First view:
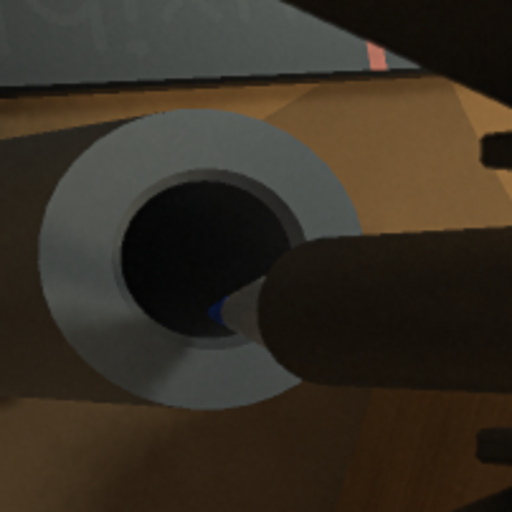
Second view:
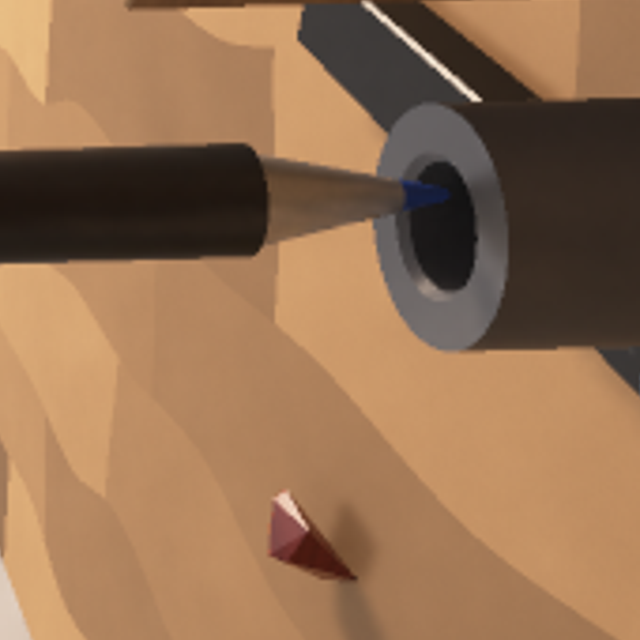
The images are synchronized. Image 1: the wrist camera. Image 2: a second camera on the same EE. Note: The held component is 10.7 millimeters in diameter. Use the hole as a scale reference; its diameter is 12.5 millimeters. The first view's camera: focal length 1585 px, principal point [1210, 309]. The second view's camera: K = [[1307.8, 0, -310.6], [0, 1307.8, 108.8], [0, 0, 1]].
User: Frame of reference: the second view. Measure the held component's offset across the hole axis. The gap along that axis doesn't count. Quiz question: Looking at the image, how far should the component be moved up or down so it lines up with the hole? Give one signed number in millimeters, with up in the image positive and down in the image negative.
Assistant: -3 mm
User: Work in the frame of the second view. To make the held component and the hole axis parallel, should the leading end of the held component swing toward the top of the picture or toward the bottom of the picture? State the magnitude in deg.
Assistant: 0 degrees
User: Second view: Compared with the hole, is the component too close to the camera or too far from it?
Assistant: Too close
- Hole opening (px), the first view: [215, 259]
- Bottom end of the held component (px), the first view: [215, 312]
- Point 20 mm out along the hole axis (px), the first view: [345, 253]
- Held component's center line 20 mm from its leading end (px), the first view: [345, 311]
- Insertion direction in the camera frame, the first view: [-0.82, 0.00, 0.57]
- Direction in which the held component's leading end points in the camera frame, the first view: [-0.82, 0.00, 0.57]
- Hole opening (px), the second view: [434, 226]
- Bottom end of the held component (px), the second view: [446, 194]
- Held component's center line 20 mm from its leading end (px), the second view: [230, 200]
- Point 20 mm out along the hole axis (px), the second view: [222, 232]
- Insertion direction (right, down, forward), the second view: [1.00, -0.03, -0.02]
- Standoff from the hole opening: 0 mm
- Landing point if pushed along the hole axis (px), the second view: [447, 194]
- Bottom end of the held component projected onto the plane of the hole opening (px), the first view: [214, 312]
